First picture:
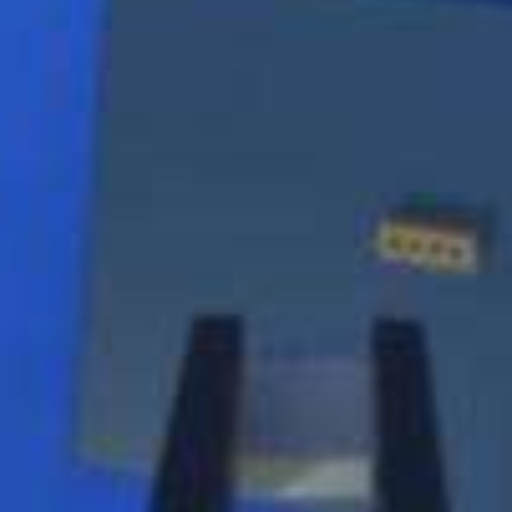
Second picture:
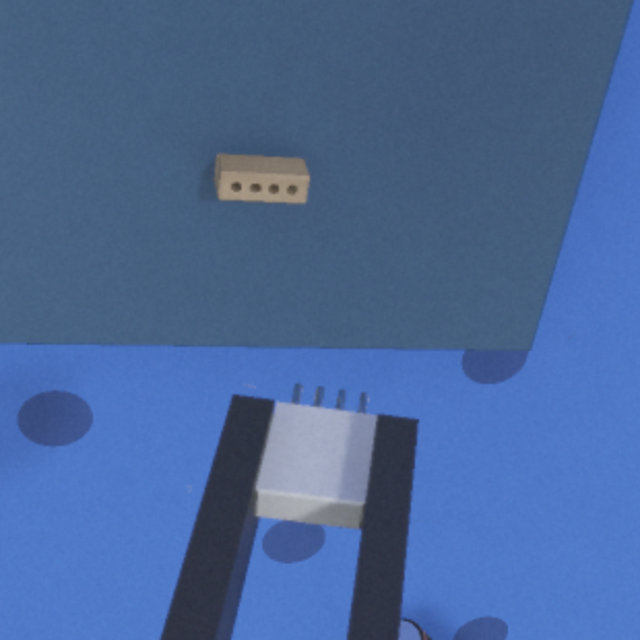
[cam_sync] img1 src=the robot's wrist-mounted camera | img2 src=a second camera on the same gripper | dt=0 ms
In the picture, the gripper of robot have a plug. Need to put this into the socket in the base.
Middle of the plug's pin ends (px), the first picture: (308, 346)
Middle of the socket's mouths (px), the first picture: (424, 247)
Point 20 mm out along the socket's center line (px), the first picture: (383, 287)
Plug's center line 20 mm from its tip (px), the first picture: (304, 452)
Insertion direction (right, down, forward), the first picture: [0.30, -0.02, 0.96]
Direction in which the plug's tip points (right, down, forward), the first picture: [0.01, -0.16, 0.99]
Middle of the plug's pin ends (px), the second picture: (331, 391)
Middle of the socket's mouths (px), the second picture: (264, 189)
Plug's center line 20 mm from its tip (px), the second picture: (313, 488)
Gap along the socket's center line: 43 mm
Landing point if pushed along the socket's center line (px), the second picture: (273, 189)
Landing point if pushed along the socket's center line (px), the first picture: (415, 246)
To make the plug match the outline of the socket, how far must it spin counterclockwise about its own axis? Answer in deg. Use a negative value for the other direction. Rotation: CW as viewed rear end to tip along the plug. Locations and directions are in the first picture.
-3
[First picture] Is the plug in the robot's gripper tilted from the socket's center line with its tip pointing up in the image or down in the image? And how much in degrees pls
Up, 8°
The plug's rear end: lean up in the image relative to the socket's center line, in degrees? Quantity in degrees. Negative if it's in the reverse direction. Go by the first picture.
-8
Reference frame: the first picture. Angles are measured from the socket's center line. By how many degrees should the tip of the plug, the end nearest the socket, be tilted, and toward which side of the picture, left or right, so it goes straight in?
16° to the right
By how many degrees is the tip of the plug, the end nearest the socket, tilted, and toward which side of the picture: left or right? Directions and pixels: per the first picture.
16° to the left
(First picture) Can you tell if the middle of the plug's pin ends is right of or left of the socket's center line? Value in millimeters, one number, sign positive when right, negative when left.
-1
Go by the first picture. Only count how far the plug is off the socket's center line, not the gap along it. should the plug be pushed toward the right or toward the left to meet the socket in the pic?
toward the right
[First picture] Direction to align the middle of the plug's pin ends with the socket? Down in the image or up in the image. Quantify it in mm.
0 mm
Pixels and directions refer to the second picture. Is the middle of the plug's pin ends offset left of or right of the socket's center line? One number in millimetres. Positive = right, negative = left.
1
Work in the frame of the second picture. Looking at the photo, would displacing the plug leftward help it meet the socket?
Yes
